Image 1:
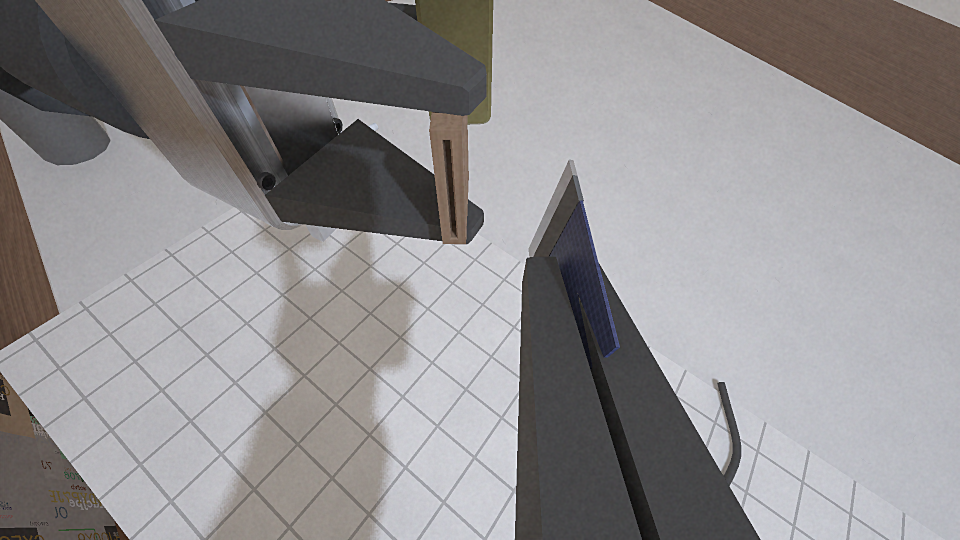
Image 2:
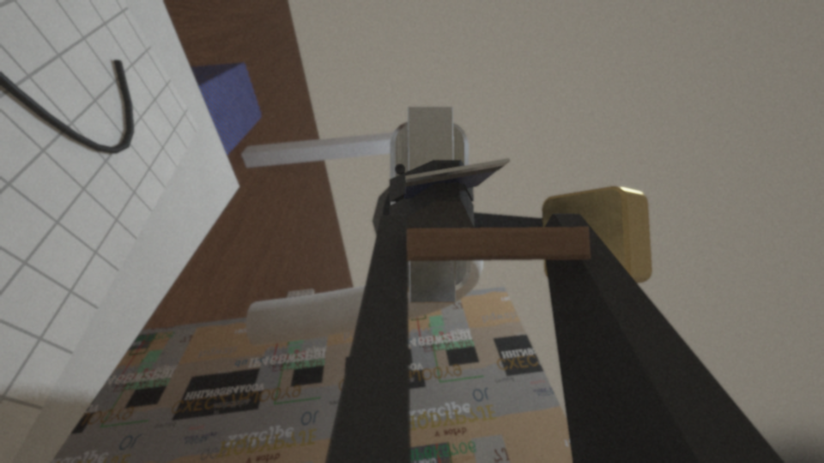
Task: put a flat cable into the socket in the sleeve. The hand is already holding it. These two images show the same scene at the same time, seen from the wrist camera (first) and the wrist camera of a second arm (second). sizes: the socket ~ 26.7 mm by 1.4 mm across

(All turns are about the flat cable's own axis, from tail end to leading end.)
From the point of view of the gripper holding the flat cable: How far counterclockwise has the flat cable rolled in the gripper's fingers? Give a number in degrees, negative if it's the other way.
-9.6
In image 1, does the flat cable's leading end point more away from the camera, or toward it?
Away
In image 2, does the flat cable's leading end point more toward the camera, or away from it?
Toward
